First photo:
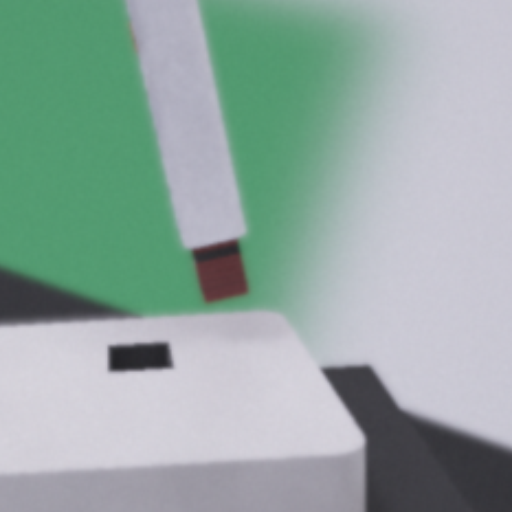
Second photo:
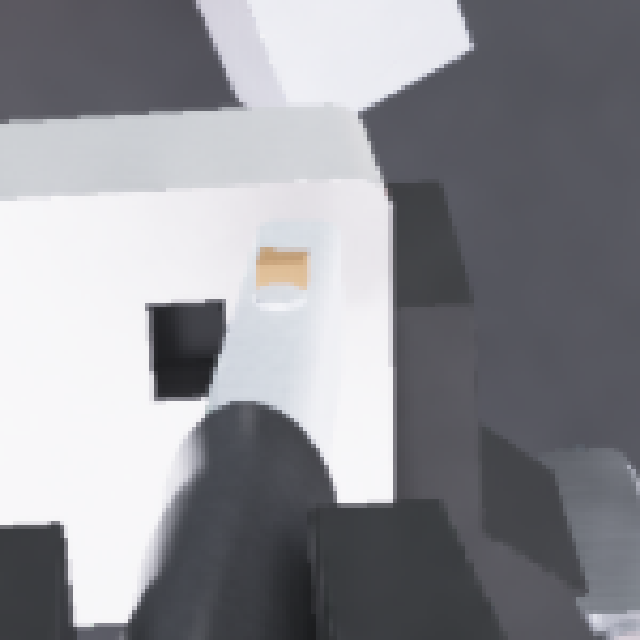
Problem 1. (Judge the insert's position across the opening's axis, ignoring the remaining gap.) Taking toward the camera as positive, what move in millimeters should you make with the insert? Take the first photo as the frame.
7.7 mm
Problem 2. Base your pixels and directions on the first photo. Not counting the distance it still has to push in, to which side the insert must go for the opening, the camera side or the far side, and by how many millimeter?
To the camera side, 7.7 mm.
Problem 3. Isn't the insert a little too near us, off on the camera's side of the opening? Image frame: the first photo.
No
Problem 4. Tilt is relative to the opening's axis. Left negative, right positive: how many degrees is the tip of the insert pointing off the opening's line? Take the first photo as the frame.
10°
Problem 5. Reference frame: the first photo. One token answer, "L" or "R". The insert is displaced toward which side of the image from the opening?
R
